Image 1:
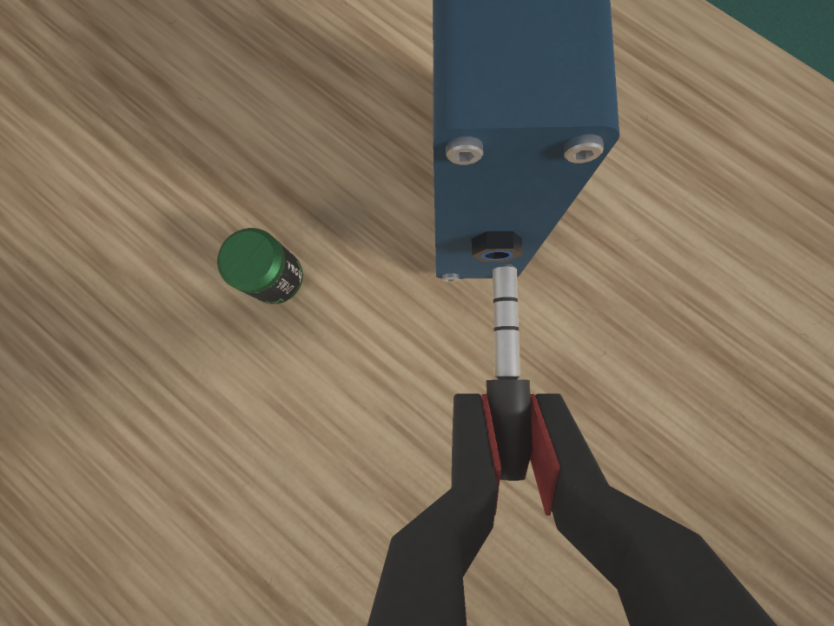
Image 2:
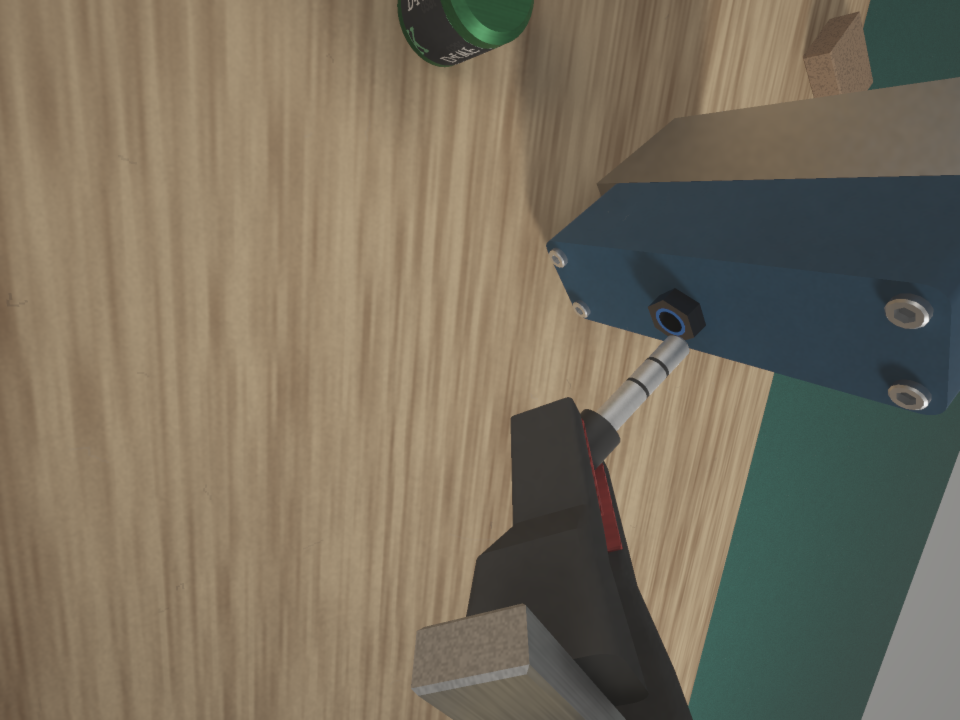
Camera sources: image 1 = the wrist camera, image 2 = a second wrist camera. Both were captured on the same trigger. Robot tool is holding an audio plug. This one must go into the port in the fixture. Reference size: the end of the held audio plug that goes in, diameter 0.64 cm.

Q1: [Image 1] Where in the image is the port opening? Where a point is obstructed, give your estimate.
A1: [497, 255]

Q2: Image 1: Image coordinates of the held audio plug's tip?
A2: [504, 266]

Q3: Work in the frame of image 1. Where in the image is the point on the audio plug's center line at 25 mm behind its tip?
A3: [507, 360]

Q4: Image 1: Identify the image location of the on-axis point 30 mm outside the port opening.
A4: [499, 362]

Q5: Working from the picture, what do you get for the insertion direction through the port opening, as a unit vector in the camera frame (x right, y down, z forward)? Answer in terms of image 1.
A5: [0.00, -0.99, 0.15]

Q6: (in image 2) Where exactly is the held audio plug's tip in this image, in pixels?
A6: [680, 343]

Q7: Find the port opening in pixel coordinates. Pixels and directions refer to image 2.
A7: [670, 321]

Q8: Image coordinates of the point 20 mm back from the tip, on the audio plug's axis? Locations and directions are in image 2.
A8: [628, 397]

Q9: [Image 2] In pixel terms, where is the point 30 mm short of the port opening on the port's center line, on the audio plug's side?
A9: [592, 399]

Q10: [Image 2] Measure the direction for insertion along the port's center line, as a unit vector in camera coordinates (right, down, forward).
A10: [0.72, -0.65, 0.26]

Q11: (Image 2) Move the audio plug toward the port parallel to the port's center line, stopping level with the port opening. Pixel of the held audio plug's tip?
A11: [692, 330]

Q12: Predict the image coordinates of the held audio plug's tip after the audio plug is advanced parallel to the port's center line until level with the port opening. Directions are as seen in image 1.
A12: [503, 248]

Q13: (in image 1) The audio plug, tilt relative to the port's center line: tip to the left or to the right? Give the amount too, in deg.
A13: 0.1° left

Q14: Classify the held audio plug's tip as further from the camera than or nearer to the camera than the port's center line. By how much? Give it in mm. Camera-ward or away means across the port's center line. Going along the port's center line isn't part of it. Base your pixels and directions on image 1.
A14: 6 mm nearer

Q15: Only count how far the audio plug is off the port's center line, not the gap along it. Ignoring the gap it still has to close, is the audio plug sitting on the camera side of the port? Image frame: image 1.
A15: Yes

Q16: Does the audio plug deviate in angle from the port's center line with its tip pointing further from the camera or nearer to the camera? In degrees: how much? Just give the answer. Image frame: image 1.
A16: 1.2° further
